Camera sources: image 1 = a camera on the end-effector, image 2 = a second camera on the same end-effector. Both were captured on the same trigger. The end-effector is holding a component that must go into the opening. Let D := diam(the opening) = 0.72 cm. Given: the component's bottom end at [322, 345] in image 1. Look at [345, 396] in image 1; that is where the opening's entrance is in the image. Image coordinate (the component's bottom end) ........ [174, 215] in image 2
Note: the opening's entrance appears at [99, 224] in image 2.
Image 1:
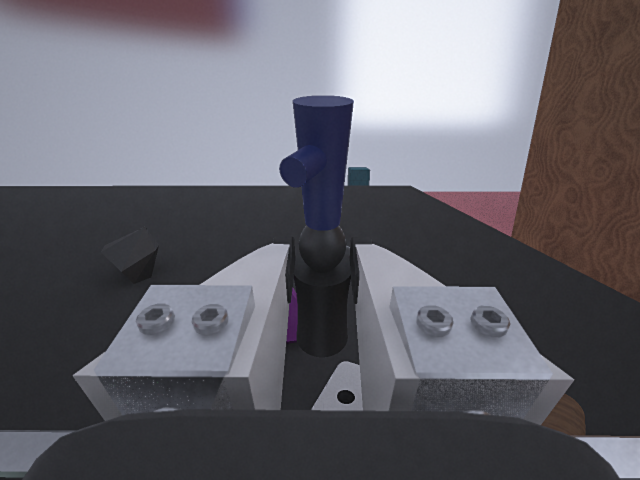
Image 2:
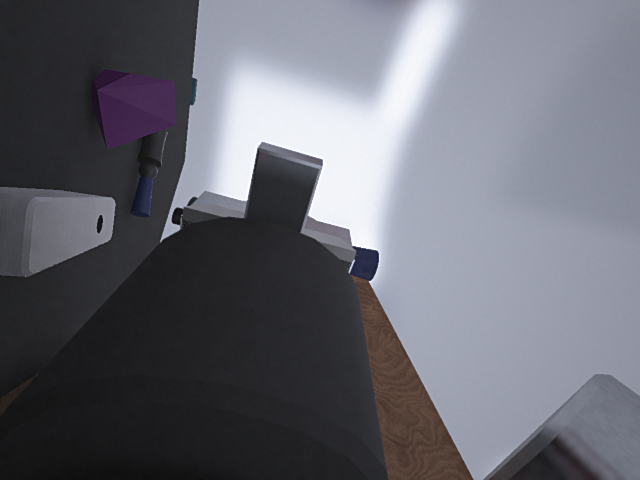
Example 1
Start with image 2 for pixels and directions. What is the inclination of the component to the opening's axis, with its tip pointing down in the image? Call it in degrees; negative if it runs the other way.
-7
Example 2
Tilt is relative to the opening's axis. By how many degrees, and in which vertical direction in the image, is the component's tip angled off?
7° up
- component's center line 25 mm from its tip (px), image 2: [239, 231]
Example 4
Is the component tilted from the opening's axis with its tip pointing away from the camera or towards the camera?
away
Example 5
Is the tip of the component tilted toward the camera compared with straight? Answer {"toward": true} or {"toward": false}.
{"toward": false}
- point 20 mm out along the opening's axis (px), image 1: [347, 354]
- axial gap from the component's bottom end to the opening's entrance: 0.0258 m
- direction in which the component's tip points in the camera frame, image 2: [-0.96, -0.25, -0.13]
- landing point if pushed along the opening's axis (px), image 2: [96, 204]
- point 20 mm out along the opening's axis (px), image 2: [158, 231]
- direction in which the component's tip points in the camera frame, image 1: [0.00, 0.83, 0.55]
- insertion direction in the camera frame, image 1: [0.00, 0.95, 0.32]
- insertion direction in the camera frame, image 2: [-0.93, -0.12, -0.35]
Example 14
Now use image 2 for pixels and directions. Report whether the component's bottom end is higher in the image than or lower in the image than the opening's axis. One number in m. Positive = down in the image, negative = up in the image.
-0.0070
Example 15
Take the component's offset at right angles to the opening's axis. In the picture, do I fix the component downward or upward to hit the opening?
Fix it downward in the picture.
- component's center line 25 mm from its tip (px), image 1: [322, 293]
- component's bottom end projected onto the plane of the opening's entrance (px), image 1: [321, 401]
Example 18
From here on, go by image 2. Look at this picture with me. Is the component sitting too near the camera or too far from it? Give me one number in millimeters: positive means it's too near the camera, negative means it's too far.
+7.0 mm
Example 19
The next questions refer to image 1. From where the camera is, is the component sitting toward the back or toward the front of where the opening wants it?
front
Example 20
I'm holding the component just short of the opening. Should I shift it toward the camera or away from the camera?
I should shift it away from the camera.
